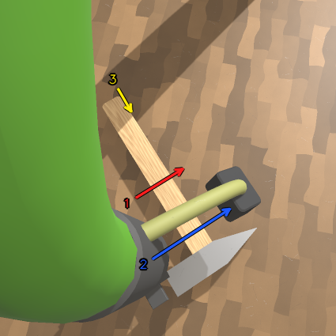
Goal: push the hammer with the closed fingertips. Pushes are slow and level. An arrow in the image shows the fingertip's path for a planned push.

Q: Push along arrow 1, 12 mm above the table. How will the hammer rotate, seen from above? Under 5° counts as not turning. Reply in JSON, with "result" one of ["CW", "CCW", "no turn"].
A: {"result": "CW"}
